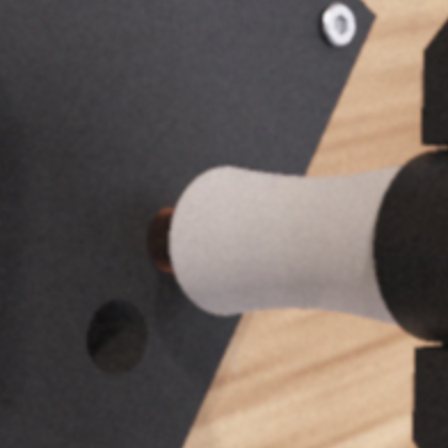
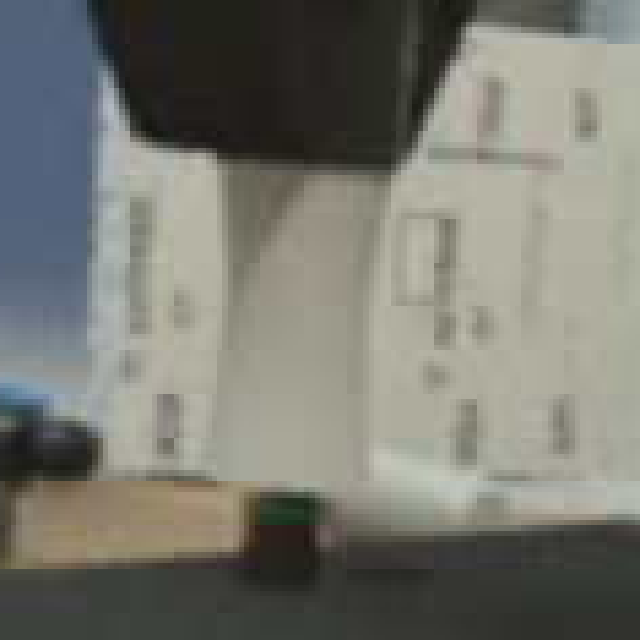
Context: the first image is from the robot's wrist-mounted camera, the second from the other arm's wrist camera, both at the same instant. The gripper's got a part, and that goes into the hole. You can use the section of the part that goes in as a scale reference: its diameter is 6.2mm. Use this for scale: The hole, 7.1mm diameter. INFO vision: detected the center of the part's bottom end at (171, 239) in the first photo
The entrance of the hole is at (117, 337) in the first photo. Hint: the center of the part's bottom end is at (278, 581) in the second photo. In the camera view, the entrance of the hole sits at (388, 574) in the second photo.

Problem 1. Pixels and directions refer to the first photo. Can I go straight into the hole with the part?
Not yet. Shift the part 9.5 mm down in the image and 5.4 mm toward the camera. Then guide it straight in.
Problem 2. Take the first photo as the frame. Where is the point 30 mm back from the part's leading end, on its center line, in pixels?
(423, 246)
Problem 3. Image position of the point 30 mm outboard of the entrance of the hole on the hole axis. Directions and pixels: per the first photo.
(363, 370)
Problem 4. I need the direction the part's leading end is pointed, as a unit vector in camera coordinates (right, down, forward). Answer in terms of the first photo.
[-0.56, -0.03, 0.83]
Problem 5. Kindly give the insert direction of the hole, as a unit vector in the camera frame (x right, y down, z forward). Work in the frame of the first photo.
[-0.56, -0.03, 0.83]
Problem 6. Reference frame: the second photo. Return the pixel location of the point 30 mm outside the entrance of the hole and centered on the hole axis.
(415, 196)
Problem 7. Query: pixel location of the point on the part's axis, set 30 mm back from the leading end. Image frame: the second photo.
(304, 186)
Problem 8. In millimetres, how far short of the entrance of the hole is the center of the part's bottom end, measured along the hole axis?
0.1 mm
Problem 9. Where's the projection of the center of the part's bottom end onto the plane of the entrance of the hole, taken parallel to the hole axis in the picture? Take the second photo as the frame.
(278, 583)
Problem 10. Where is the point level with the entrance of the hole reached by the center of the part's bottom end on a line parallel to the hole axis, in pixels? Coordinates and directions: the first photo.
(170, 239)
